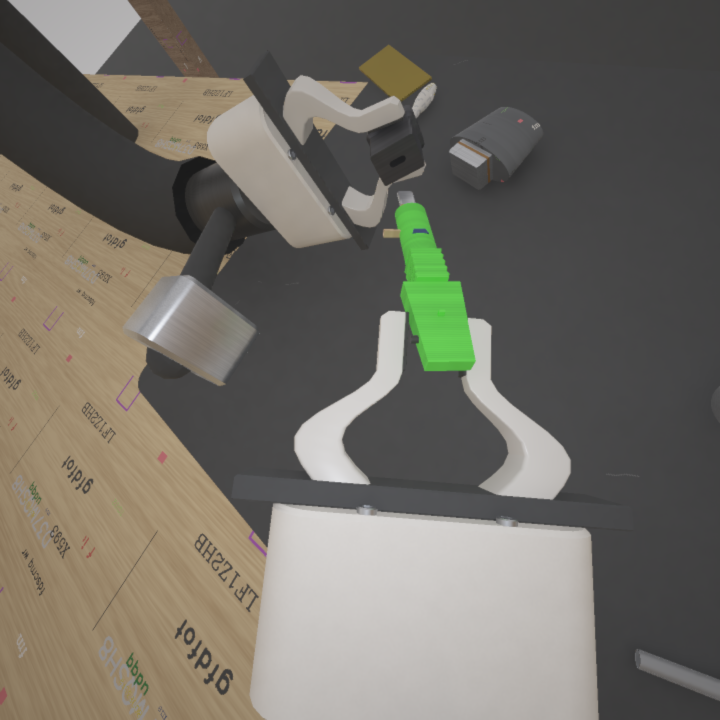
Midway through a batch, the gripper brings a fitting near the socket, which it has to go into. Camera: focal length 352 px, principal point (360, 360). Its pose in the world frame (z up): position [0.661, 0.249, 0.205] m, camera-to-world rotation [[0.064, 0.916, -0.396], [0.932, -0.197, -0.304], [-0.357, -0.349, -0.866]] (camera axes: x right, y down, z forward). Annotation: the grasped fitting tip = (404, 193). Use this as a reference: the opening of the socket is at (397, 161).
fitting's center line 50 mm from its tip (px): (426, 277)
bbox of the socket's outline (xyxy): [389, 155, 405, 167]
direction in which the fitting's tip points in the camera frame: [-0.07, -0.82, 0.58]

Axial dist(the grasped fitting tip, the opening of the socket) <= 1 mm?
no
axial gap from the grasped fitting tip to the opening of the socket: 18.1 mm
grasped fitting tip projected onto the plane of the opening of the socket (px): (401, 169)
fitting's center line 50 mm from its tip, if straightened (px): (415, 281)

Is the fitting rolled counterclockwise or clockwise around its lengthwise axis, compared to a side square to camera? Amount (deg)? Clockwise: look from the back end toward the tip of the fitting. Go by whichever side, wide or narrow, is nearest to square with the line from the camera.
clockwise, 23°

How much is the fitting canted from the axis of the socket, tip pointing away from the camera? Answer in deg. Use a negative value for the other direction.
1

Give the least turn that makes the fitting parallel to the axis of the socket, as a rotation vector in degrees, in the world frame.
[1, 1, -4]

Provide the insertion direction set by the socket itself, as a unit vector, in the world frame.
[-0.98, 0.00, -0.18]

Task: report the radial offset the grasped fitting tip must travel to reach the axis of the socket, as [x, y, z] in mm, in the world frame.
[-0.7, -0.8, 3.7]

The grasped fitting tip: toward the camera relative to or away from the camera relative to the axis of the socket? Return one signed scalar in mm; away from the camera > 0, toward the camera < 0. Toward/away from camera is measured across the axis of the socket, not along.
3.6

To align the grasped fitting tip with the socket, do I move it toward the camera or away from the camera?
toward

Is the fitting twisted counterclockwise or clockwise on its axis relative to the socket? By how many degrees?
clockwise, 33°

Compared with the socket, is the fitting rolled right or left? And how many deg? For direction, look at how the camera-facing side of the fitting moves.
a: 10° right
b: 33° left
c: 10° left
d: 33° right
d

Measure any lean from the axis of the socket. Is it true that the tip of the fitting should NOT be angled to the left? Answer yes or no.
yes

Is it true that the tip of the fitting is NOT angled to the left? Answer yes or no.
no

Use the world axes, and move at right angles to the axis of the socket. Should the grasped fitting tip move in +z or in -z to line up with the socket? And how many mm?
+z, 3.7 mm
